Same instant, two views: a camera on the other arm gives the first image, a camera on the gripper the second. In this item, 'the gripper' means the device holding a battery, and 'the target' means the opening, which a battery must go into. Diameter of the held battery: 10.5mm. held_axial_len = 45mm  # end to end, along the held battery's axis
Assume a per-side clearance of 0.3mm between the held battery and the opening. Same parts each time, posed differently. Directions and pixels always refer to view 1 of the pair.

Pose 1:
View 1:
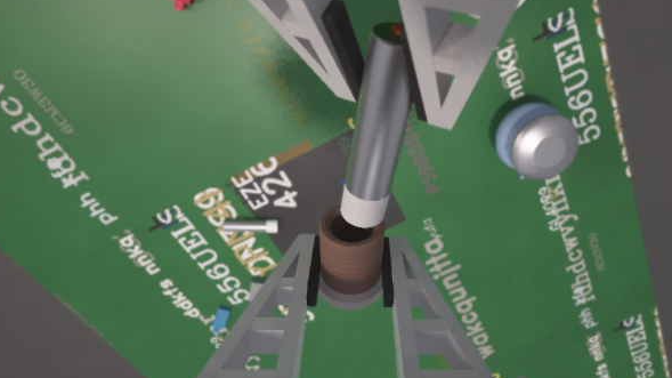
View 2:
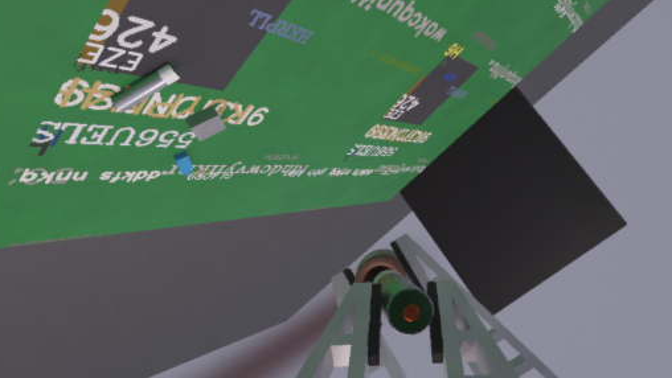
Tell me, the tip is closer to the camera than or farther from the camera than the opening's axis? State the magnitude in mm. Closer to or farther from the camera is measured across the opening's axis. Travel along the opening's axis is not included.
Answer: closer, 1.9 mm
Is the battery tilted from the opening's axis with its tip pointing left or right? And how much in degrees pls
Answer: left, 7°
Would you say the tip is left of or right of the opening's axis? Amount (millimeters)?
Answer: right, 2.3 mm
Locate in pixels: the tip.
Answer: (362, 212)

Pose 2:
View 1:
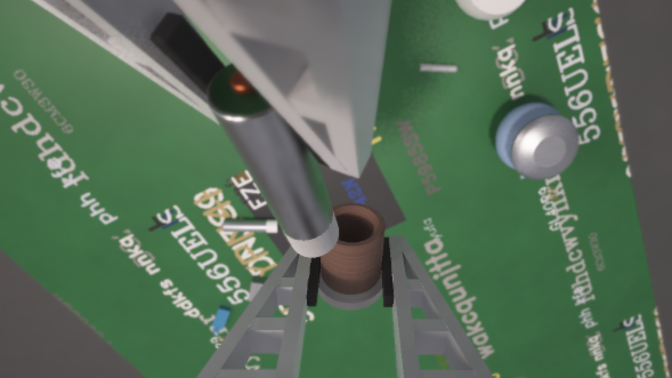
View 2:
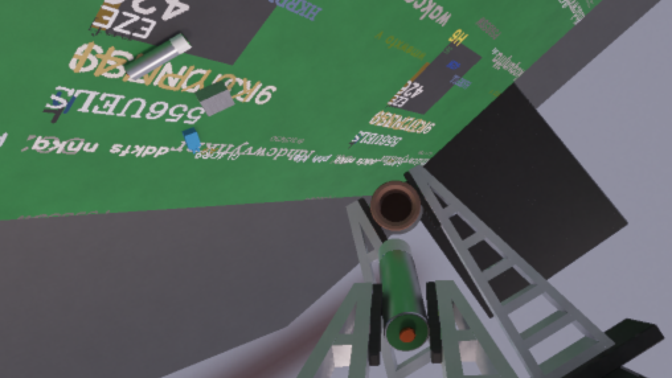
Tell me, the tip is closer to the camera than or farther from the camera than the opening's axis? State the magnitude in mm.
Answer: closer, 12.8 mm
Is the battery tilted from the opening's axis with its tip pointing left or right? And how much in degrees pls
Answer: right, 8°
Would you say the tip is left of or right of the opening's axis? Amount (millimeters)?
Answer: left, 8.7 mm
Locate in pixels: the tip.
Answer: (314, 234)

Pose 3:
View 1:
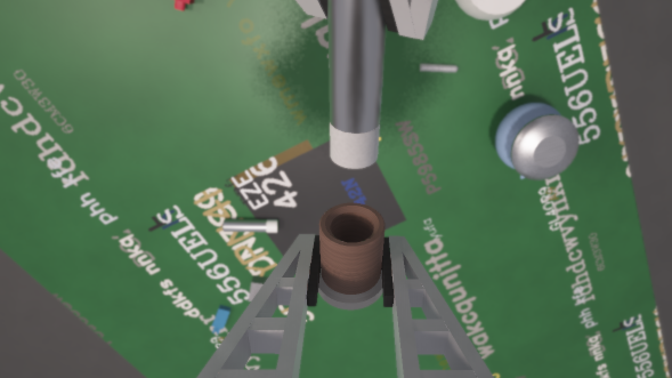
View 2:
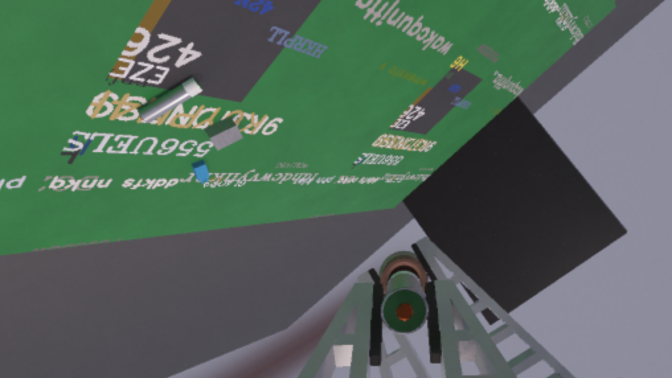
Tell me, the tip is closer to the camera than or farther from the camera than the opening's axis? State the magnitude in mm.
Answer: 0.0 mm
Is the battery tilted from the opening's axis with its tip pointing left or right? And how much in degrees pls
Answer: 0°
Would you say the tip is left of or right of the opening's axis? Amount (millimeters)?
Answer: 0.0 mm
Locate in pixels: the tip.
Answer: (354, 156)
